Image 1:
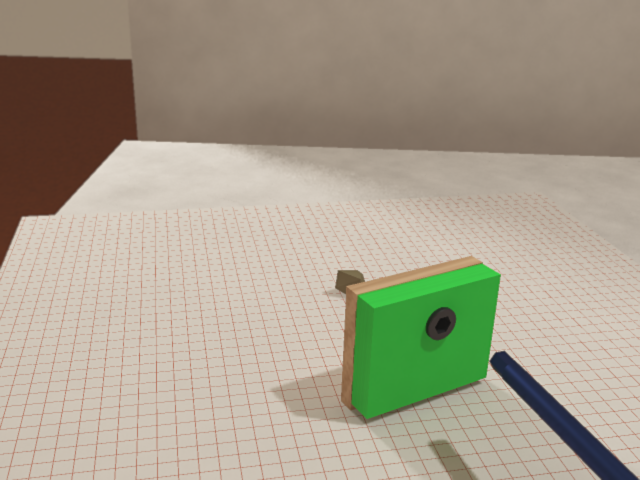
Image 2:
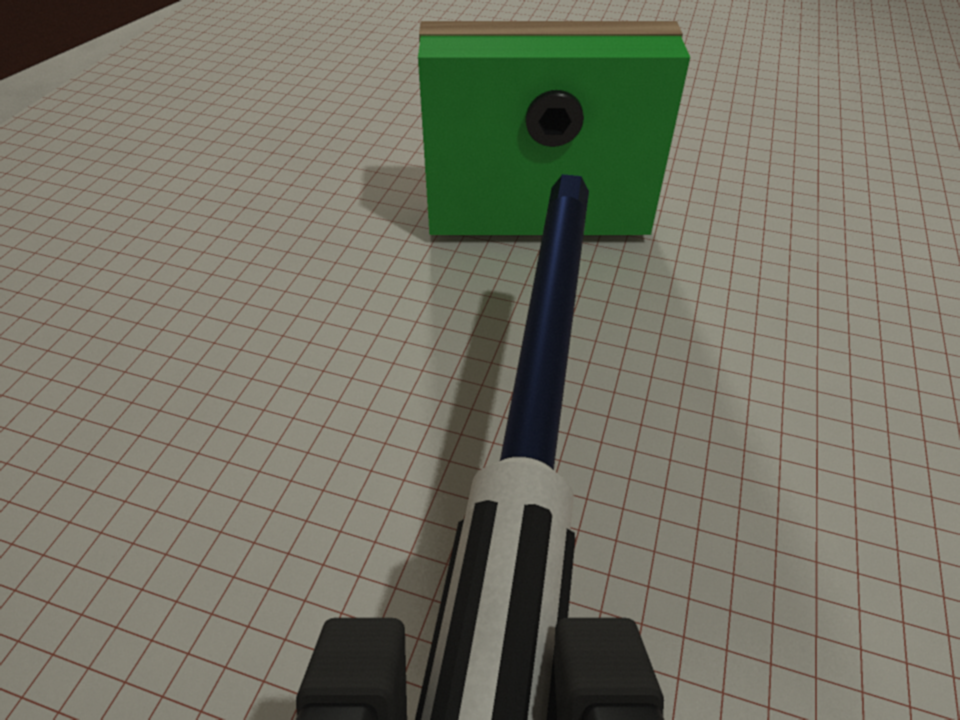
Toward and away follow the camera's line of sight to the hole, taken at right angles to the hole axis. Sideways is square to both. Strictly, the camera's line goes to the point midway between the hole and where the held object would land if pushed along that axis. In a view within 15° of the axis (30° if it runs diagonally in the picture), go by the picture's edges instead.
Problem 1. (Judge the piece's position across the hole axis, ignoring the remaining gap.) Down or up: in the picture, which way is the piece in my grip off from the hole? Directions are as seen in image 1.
up
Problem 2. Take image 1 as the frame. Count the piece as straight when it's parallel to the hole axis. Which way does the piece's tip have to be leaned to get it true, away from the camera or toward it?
Toward
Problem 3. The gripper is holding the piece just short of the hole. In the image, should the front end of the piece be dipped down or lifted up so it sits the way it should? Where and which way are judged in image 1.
down
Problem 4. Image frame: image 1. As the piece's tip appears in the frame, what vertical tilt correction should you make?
Tip tilted down
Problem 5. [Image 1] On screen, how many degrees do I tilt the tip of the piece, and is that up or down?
7°, down
